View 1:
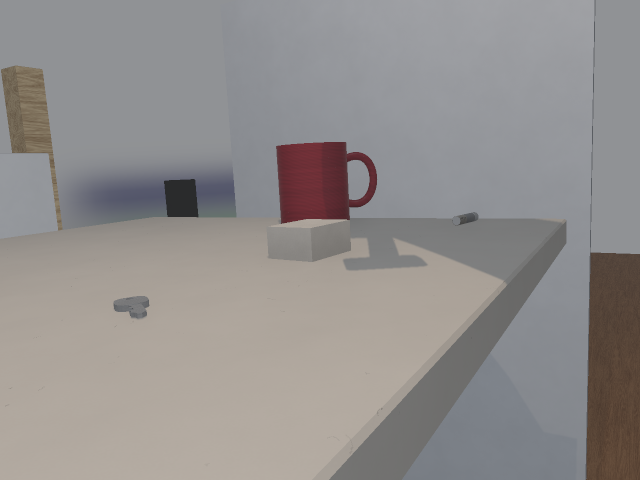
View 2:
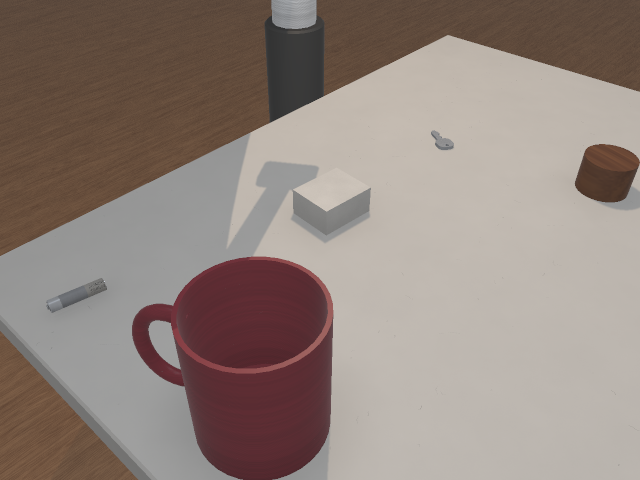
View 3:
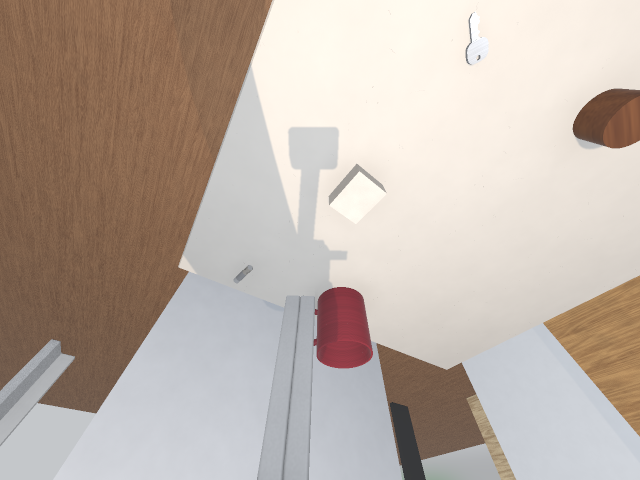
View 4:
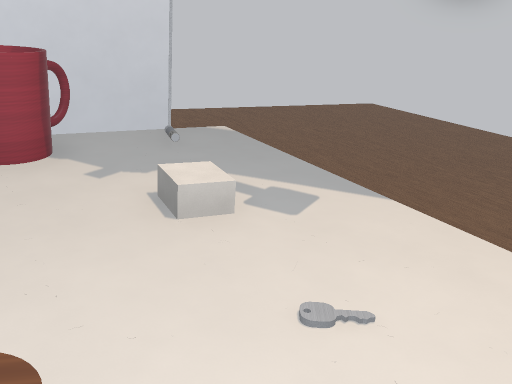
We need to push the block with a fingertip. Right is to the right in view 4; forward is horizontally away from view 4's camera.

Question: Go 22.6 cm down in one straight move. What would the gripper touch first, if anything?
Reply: The table
